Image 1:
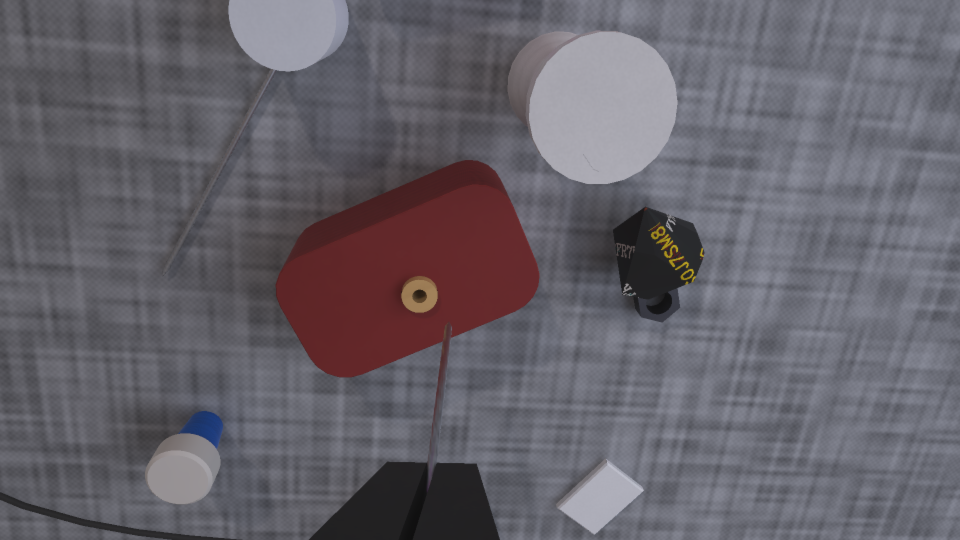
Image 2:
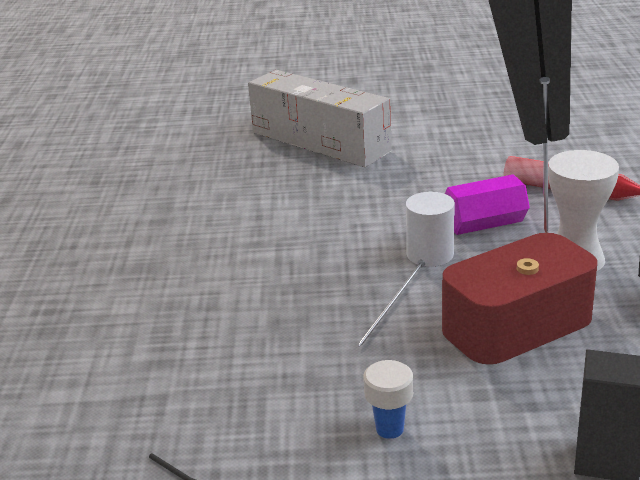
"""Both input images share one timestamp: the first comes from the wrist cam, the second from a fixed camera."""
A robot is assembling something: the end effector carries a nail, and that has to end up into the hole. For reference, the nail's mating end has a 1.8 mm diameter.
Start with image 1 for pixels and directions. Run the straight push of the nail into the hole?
Not yet. Swing the nail's tail end 6 deg to the right and 6 deg toward the viewer, pivoting on its leading end. Shift the nail 7.2 mm to the left and 0.8 mm toward the viewer. Then push it straight in.
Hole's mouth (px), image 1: [419, 296]
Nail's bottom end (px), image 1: [449, 321]
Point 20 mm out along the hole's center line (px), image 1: [419, 329]
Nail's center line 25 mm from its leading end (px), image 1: [441, 382]
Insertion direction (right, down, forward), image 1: [-0.08, -0.35, 0.93]
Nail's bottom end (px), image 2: [546, 233]
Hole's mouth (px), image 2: [527, 264]
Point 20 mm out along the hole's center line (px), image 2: [530, 224]
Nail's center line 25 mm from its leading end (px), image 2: [545, 186]
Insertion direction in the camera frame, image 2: [0.06, 0.86, 0.51]
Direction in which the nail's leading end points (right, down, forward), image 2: [0.15, 0.78, 0.60]
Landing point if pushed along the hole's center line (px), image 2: [544, 263]
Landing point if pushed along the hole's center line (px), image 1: [446, 298]
